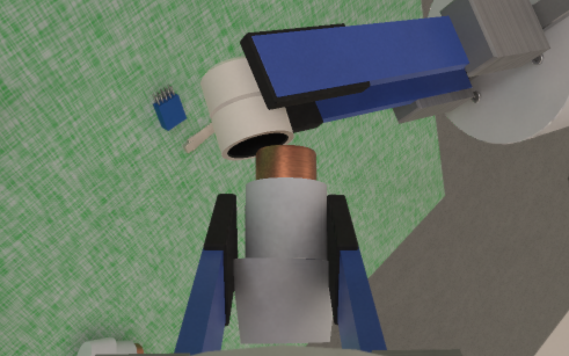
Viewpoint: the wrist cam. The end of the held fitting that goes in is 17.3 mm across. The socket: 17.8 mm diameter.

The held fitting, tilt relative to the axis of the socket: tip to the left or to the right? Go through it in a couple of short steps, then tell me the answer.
Tip at (286, 152)
50 mm back along its center line: (286, 328)
If it were straight, that would be at (338, 320)
The difference has a component of 52.2 px to the left
At about 3.62 px/mm, that's 52.2 / 3.62 = 14.4 mm
Its back end leans asin(14.4 / 50) = 17° that way, so its tip points to the right
Answer: right
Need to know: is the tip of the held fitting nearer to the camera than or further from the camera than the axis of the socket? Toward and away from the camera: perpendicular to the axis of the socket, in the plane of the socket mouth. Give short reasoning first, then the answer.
Tip at (286, 152), socket at (258, 145)
Gap along the axis ≈ 6.2 mm
Pushed straight in, it lands at (280, 132)
Its miss has a component of 6.9 px nearer to the camera
Scale that way ≈ 1.04 px/mm
Offset = 6.9 / 1.04 = 6.6 mm
Answer: nearer
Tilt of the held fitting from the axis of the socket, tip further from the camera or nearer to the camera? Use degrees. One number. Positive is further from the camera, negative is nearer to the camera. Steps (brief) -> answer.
If it were straight, the held fitting would be seen about 74° from end-on
It's seen about 75° from end-on
Its back end leans 75 - 74 = 1° further from the camera, so its tip points nearer to the camera
Answer: -1
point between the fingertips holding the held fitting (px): (281, 229)
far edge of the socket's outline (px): (261, 154)
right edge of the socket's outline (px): (286, 137)
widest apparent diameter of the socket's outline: 60 px
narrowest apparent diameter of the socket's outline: 18 px
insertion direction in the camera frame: [-0.30, -0.95, 0.13]
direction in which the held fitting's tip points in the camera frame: [-0.01, -0.99, 0.12]
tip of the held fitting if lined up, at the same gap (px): (264, 165)
